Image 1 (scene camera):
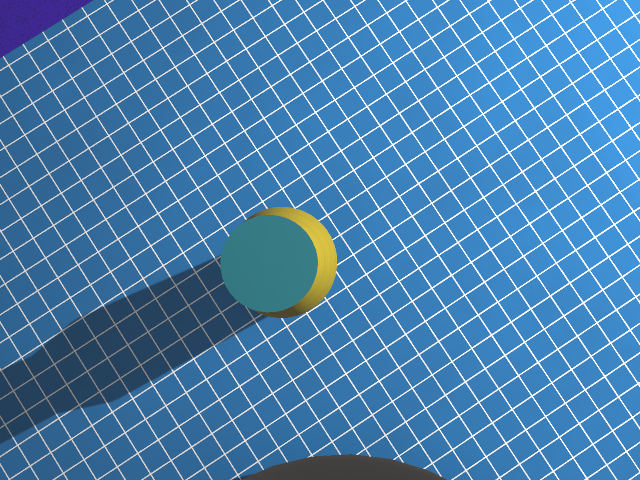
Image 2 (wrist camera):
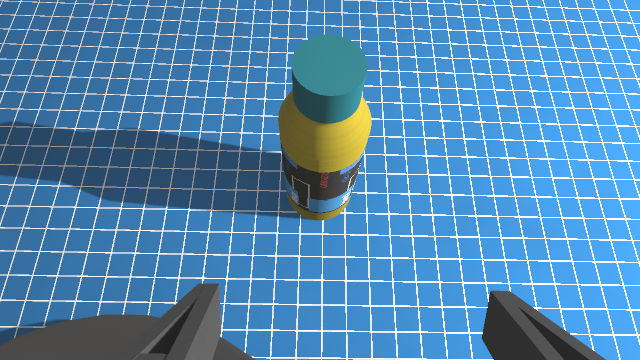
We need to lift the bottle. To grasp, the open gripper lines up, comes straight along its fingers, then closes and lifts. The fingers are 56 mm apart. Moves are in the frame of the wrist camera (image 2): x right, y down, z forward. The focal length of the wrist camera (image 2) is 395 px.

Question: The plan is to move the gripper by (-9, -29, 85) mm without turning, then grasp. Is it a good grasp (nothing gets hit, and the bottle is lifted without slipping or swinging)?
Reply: No.
